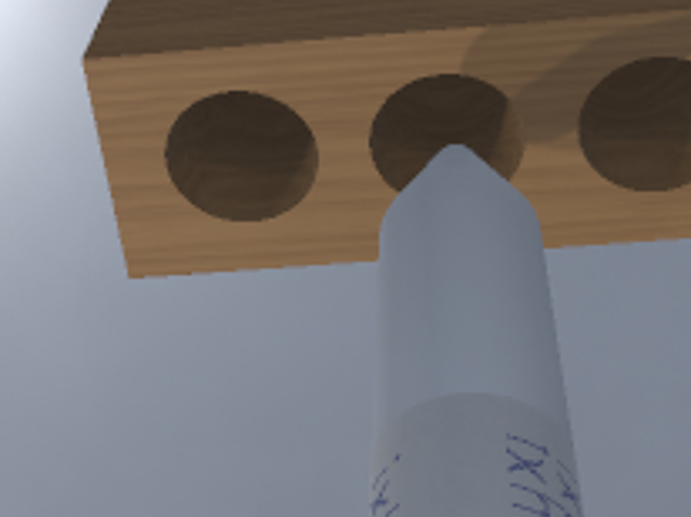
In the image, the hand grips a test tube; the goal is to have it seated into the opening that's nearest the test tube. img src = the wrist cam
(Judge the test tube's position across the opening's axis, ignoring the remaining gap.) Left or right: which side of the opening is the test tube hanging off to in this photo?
right
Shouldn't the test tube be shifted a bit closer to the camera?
No
